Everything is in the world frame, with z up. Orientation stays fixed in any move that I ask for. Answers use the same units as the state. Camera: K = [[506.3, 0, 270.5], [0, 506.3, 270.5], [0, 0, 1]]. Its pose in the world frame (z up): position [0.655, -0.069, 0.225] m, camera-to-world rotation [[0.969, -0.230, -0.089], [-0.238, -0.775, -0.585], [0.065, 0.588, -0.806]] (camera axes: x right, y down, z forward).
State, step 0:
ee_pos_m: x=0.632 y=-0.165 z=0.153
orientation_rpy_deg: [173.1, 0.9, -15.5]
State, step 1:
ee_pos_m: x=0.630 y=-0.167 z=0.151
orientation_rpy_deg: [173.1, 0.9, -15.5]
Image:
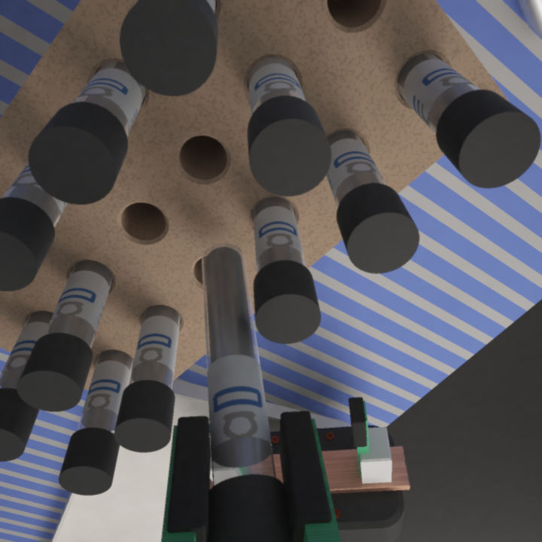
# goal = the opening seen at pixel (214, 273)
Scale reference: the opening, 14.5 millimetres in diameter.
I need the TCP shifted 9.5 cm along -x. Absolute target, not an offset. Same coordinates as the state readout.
x=0.535 y=-0.167 z=0.151
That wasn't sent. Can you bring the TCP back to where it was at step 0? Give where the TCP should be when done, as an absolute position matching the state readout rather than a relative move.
x=0.632 y=-0.165 z=0.153
